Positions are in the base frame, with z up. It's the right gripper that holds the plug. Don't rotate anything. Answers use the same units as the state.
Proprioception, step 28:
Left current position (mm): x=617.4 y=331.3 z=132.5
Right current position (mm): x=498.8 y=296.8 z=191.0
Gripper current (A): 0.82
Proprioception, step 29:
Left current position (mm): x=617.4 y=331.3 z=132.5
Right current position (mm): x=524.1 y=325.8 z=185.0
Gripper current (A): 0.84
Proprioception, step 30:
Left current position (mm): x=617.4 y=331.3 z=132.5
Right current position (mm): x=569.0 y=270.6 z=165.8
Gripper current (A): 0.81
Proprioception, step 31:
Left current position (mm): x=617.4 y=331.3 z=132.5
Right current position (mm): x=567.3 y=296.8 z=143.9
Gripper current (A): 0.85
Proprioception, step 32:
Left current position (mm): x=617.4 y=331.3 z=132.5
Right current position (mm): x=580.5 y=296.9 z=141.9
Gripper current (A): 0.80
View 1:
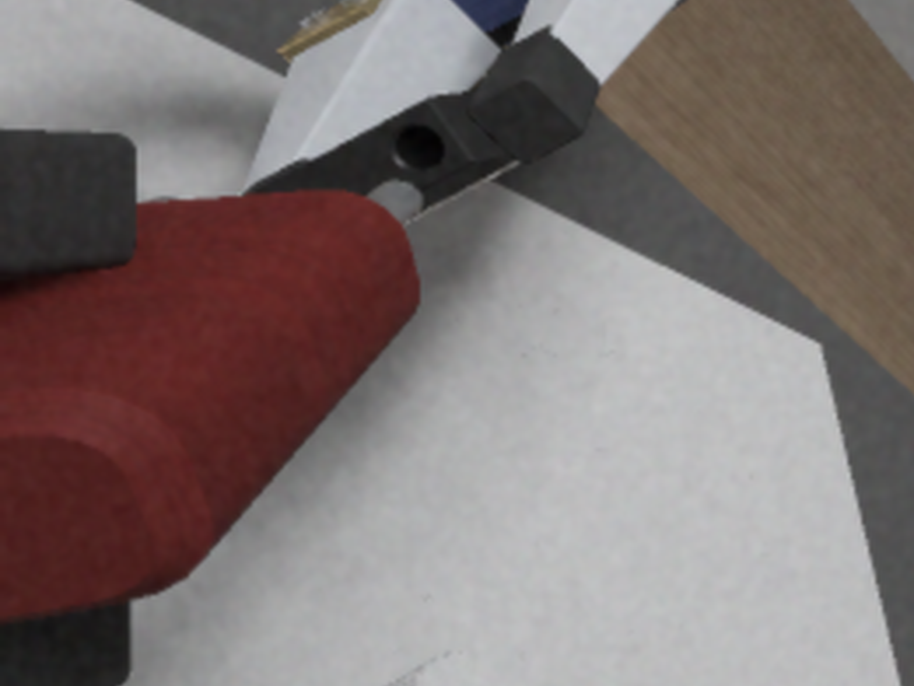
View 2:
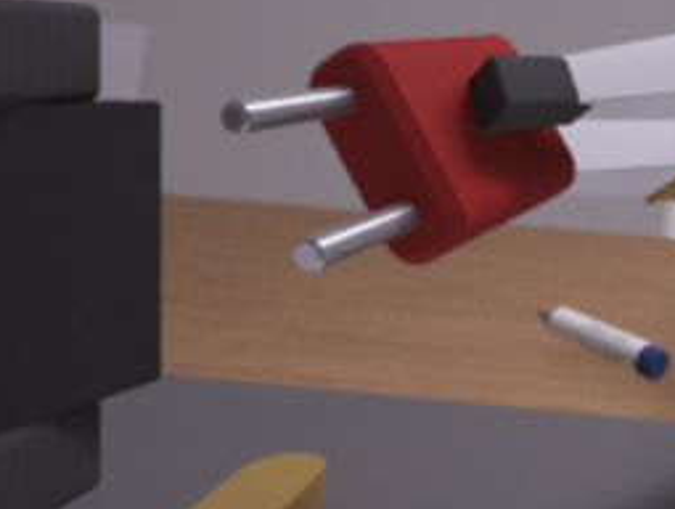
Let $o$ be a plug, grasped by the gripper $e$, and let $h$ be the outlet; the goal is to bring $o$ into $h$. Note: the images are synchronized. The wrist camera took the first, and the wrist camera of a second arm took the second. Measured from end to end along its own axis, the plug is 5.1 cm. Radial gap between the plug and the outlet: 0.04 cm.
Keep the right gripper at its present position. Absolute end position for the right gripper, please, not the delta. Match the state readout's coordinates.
x=580.5 y=296.9 z=141.9
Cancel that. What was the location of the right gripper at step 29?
x=524.1 y=325.8 z=185.0
